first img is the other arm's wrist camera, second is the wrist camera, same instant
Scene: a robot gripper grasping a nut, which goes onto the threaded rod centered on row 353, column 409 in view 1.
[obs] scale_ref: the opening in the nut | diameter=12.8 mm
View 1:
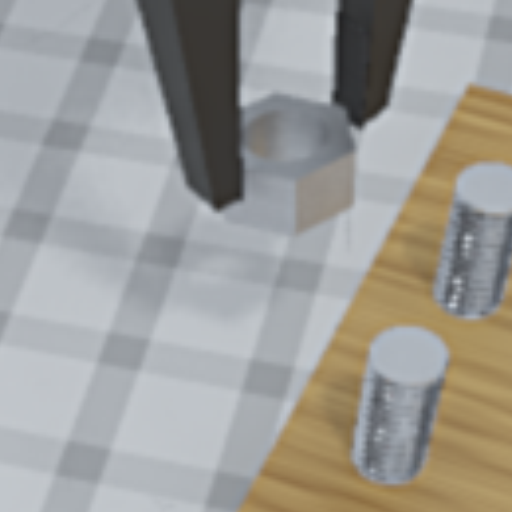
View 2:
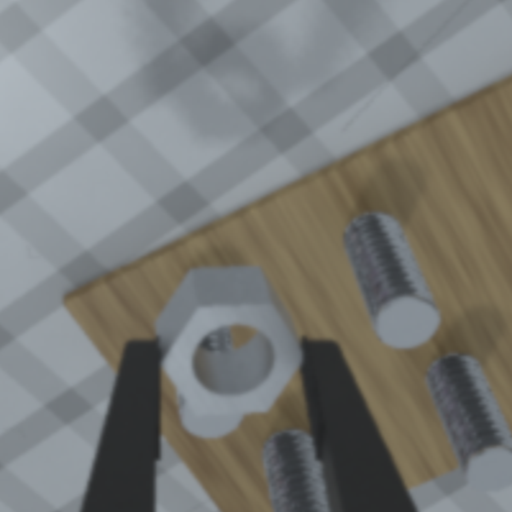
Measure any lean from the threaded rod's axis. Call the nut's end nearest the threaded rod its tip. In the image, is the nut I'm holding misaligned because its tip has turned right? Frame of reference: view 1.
Yes
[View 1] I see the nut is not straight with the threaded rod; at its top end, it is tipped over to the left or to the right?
It is tipped to the left.
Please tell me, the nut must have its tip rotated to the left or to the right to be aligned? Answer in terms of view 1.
To the left.
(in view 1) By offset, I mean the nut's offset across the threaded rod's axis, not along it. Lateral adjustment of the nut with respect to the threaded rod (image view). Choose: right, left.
Right
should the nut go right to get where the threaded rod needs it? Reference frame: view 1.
yes
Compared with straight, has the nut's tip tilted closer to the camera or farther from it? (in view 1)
Closer to the camera.
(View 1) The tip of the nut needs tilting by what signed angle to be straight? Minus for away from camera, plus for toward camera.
-5°
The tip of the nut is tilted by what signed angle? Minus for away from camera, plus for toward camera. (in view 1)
+5°
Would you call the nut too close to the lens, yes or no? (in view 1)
No
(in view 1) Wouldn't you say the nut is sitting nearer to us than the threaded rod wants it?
No
